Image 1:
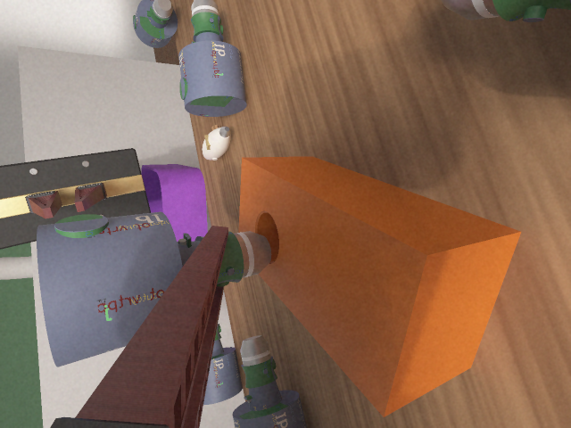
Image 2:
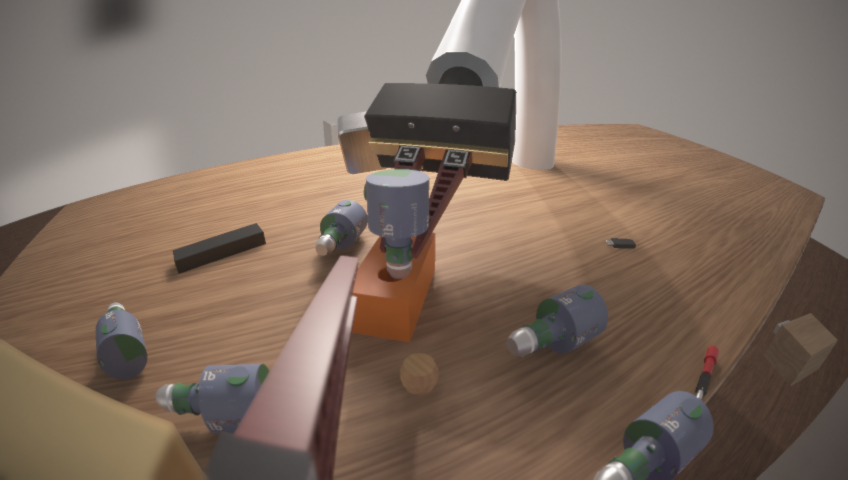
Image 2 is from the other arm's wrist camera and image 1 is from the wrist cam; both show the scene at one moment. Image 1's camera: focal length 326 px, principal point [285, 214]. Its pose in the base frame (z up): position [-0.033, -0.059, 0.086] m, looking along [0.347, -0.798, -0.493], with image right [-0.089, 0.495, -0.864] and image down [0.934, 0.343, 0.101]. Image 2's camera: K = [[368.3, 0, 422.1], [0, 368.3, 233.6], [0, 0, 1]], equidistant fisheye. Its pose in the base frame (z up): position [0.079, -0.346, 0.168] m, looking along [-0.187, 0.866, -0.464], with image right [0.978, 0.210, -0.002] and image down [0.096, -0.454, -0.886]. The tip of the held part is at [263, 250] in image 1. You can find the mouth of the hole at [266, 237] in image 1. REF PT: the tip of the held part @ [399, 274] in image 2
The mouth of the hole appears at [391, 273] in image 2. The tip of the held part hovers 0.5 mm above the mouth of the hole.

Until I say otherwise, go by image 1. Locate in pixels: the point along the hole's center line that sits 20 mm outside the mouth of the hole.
[212, 245]
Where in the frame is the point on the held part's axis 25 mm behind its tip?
[197, 264]
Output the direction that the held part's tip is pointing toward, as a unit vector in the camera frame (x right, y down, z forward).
[0.84, -0.12, 0.54]
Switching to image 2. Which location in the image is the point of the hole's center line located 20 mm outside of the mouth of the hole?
[390, 247]
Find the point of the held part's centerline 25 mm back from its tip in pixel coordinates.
[398, 239]
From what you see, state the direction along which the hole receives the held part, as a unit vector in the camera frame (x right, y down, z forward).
[0.00, 0.89, 0.46]
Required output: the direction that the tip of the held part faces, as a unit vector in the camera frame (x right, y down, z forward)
[-0.01, 0.91, 0.42]
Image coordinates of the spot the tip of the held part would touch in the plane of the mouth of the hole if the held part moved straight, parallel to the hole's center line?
[399, 274]
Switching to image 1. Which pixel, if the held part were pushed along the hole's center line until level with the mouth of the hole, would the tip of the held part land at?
[264, 250]
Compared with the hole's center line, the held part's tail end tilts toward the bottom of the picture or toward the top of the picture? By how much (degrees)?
1.5° down
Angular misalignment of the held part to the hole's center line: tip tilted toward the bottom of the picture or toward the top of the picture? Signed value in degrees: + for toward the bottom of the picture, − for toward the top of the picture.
-1.5
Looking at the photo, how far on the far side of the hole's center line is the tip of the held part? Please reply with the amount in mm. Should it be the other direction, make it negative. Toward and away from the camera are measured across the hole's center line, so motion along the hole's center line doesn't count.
2.9
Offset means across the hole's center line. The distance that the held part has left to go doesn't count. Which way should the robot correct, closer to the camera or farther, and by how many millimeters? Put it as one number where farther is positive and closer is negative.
-2.9 mm
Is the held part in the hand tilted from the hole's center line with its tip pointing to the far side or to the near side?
far side
